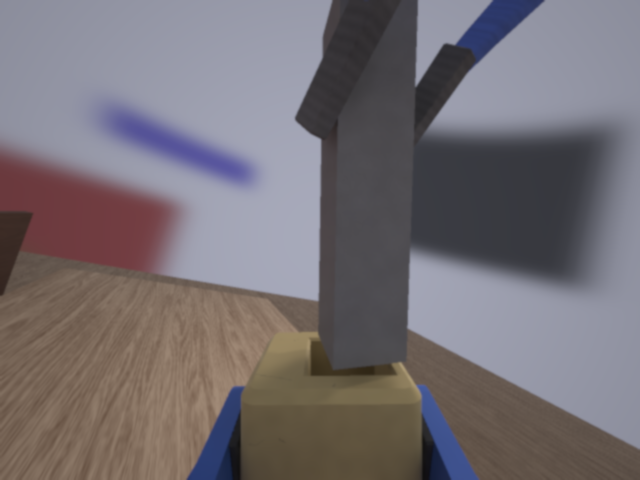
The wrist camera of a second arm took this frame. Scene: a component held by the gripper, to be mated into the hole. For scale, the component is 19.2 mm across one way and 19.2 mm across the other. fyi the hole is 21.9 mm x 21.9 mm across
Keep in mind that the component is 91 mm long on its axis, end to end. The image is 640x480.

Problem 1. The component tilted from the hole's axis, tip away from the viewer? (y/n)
Yes
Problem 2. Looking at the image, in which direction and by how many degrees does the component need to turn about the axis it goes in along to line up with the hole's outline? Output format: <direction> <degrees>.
clockwise 11.6
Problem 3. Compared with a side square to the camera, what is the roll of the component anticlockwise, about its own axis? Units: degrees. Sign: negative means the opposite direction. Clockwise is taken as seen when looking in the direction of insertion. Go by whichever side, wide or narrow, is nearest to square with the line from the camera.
20.7
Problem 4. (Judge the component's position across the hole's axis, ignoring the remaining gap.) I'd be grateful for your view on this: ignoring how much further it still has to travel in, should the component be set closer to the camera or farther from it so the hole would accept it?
farther
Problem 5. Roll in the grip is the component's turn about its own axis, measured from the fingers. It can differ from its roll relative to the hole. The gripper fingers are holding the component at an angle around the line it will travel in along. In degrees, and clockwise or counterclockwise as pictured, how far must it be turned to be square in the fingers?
31.3 degrees, counterclockwise
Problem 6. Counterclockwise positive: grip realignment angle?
+31.3°
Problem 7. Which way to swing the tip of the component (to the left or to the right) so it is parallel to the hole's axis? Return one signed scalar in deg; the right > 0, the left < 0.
1.4
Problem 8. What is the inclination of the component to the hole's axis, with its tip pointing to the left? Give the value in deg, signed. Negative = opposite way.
1.4
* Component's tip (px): (357, 346)
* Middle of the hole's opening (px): (345, 353)
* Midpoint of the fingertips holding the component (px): (350, 151)
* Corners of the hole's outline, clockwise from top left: (310, 338), (374, 338), (393, 373), (306, 374)
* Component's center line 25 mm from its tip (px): (359, 259)
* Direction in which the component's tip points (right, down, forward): [-0.02, 1.00, 0.04]
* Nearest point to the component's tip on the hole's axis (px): (345, 341)
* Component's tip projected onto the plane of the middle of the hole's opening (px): (357, 358)
